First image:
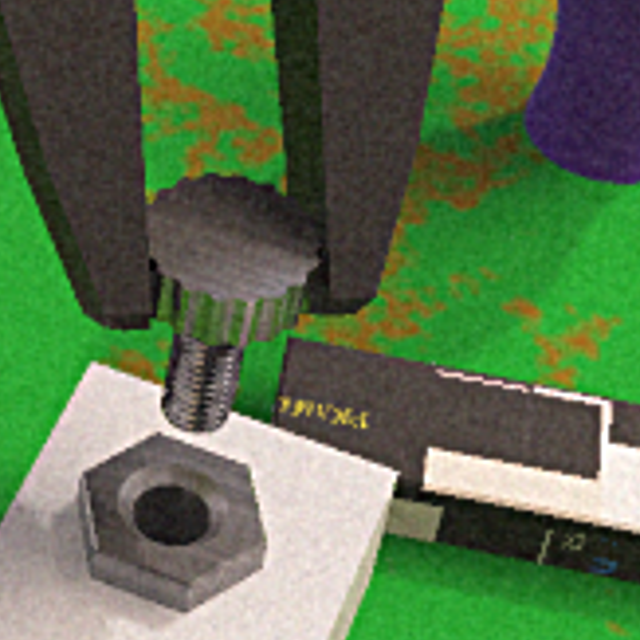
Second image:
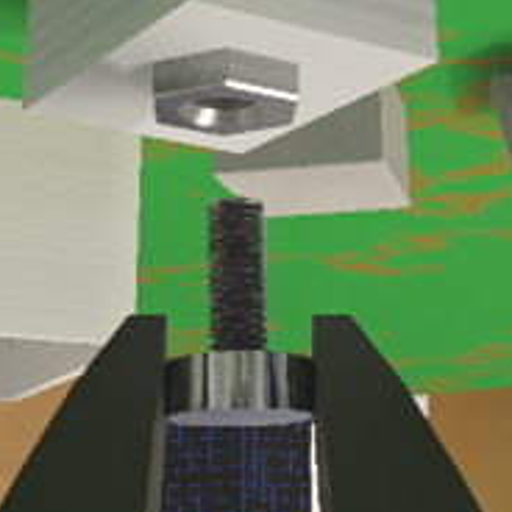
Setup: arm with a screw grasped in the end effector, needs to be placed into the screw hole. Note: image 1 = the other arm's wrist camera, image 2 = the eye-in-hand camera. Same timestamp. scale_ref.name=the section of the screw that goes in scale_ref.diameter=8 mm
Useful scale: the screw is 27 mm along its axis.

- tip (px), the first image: (195, 410)
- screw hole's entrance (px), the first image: (173, 505)
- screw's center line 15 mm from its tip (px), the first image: (213, 317)
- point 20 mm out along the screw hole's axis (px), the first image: (192, 389)
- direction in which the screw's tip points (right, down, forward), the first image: [-0.05, 0.71, 0.70]
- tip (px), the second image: (235, 203)
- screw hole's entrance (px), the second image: (224, 112)
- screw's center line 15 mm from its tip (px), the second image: (237, 317)
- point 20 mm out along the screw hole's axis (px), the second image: (224, 254)
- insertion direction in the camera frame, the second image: [0.00, -0.91, 0.41]
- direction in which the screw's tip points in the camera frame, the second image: [-0.02, -0.91, 0.41]
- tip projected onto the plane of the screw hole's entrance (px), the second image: (235, 106)
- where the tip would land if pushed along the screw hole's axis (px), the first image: (182, 488)
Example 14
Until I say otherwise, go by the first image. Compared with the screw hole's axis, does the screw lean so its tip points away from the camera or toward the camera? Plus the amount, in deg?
0 degrees
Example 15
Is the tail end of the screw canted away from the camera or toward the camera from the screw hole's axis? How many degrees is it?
0 degrees
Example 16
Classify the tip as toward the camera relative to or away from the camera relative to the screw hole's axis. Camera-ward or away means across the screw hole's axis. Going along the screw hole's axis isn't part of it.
away
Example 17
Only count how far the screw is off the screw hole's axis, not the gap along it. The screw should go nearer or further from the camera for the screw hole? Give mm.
Nearer, 2.7 mm.
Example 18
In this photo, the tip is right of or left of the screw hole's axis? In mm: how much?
0.7 mm right
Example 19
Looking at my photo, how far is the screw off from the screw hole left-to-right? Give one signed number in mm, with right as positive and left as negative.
+0.7 mm
